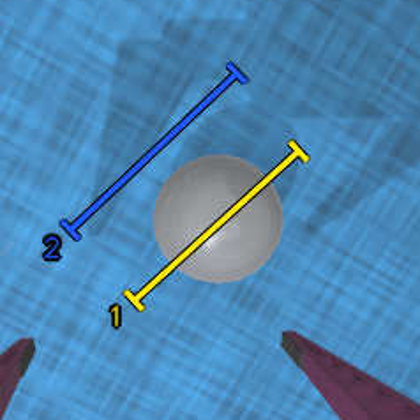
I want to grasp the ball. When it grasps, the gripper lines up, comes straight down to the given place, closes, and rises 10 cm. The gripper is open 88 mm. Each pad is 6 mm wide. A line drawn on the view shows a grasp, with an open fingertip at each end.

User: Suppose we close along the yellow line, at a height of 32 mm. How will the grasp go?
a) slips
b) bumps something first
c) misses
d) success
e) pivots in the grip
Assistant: d
